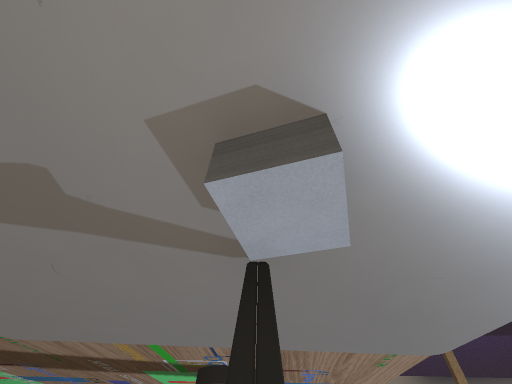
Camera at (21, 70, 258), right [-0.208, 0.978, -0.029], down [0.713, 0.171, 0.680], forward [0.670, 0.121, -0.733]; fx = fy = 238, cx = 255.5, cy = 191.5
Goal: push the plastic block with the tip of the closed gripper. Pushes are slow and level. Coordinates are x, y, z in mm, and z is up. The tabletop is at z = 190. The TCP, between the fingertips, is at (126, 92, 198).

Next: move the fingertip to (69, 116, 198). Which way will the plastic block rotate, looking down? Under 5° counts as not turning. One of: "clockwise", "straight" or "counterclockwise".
counterclockwise

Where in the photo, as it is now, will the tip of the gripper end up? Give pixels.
(360, 193)

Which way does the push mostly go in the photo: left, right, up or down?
right

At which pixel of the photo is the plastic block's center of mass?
(283, 195)
